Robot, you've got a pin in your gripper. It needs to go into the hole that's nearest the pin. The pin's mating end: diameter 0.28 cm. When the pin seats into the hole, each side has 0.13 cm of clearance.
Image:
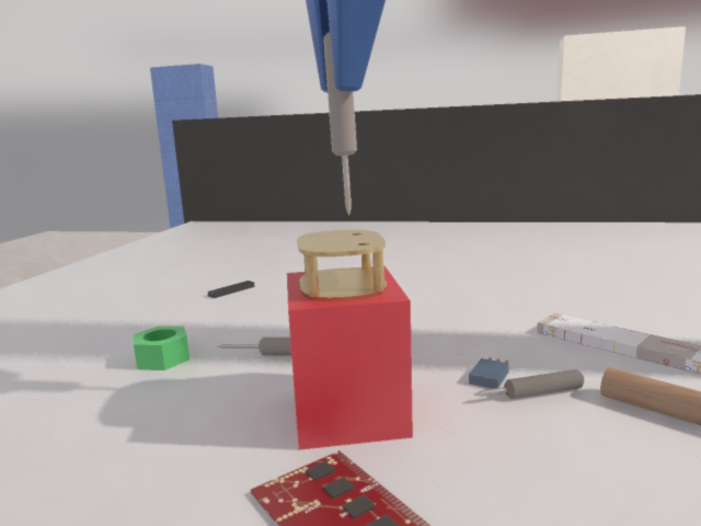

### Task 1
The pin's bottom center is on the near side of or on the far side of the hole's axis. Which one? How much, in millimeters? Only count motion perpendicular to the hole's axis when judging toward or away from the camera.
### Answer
Unclear from this view: probably between 7 mm to the near side and 5 mm to the far side. I'd look again from closer, or from another side.
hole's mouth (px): x=356, y=234
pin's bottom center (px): x=349, y=215
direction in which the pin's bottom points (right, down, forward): [0.07, 0.96, 0.26]
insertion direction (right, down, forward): [0.04, 0.97, 0.25]
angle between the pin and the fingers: 8°
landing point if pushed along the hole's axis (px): x=349, y=235
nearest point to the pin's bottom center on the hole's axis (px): x=355, y=214
